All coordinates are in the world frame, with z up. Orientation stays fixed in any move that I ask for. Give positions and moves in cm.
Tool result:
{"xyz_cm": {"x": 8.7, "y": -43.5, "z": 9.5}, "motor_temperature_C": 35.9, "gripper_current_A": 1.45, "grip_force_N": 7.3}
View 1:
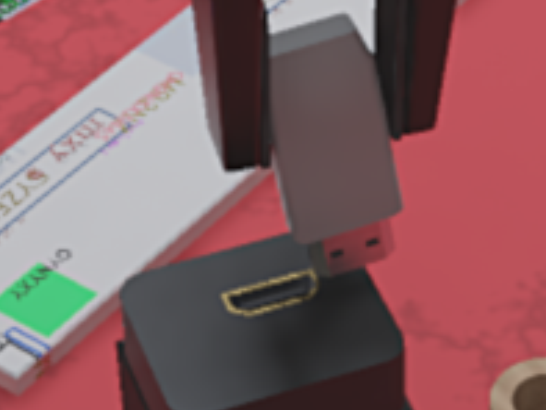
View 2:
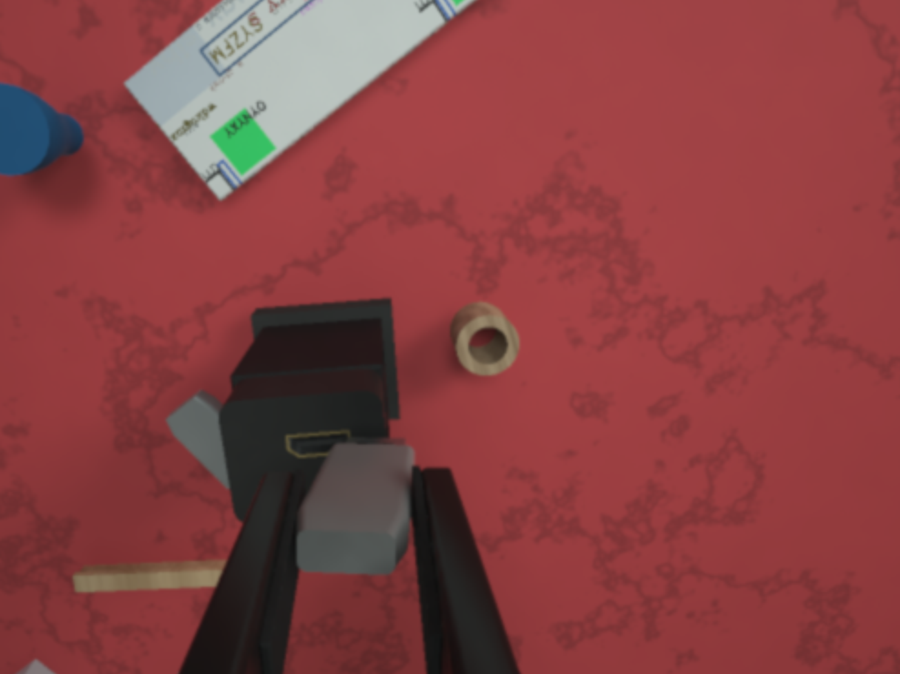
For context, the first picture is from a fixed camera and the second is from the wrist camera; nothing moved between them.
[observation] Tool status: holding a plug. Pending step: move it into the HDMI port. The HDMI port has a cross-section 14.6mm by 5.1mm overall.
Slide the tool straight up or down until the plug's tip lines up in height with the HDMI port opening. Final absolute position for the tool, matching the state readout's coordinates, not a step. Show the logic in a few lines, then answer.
Now at {"x": 8.7, "y": -43.5, "z": 9.5}
Move by {"x": 0.0, "y": 0.0, "z": -0.3}
x: 8.7 + 0.0 = 8.7
y: -43.5 + 0.0 = -43.5
z: 9.5 - 0.3 = 9.2
Answer: {"x": 8.7, "y": -43.5, "z": 9.2}
